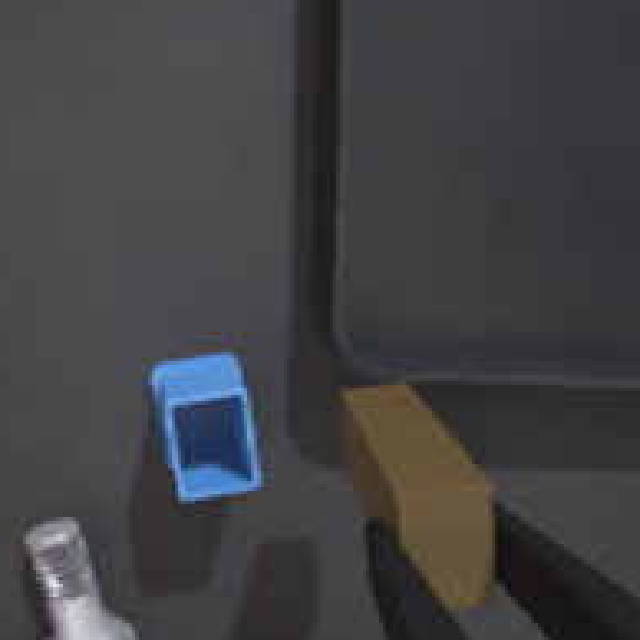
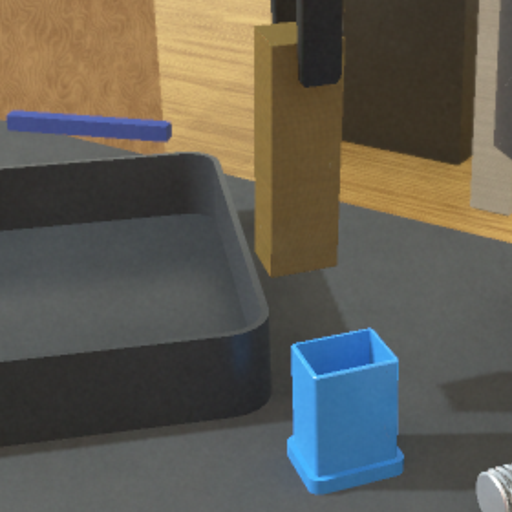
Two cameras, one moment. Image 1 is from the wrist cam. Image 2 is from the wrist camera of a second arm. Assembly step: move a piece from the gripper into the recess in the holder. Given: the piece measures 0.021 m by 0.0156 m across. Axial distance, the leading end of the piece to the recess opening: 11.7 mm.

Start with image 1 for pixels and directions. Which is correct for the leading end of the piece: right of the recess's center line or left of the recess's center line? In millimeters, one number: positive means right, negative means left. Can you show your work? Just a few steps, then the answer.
Leading end at (377, 430), recess at (212, 445)
Gap along the axis ≈ 11.7 mm
Pushed straight in, it lands at (365, 417)
Its miss has a component of 151.9 px right
Scale that way ≈ 4.05 px/mm
Offset = 151.9 / 4.05 = 37.5 mm
Answer: 37.5
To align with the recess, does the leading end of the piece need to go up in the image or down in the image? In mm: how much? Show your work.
Leading end at (377, 430), recess at (212, 445)
Gap along the axis ≈ 11.7 mm
Pushed straight in, it lands at (365, 417)
Its miss has a component of 26.5 px up in the image
Scale that way ≈ 4.0 px/mm
Offset = 26.5 / 4.0 = 6.6 mm
Answer: Down, 6.6 mm
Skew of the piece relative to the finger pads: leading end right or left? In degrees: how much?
Right, 6°
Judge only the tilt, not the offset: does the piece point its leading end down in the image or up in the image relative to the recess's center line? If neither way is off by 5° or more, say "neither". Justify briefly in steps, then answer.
Leading end at (377, 430)
50 mm back along its center line: (419, 503)
If it were straight, that would be at (446, 498)
The difference has a component of 4.3 px down in the image
At about 5.19 px/mm, that's 4.3 / 5.19 = 0.8 mm
Its back end leans asin(0.8 / 50) = 1° that way, so its leading end points up in the image
Answer: neither
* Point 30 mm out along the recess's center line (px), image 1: (226, 483)
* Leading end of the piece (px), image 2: (295, 259)
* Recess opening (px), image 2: (344, 351)
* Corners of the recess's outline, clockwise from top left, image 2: (295, 345), (369, 329), (394, 359), (317, 375)
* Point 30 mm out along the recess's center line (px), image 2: (343, 256)
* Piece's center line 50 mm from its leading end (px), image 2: (297, 109)
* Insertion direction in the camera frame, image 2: [0.00, 0.90, 0.43]
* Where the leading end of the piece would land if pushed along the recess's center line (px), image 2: (296, 293)
